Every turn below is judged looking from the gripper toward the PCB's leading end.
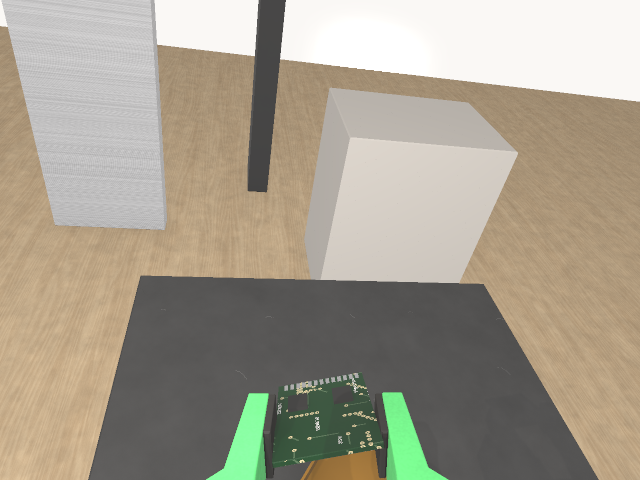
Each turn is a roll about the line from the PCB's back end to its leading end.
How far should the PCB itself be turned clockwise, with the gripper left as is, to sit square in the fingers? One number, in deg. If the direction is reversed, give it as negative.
+9
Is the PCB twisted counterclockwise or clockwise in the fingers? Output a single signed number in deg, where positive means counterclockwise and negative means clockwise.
+9
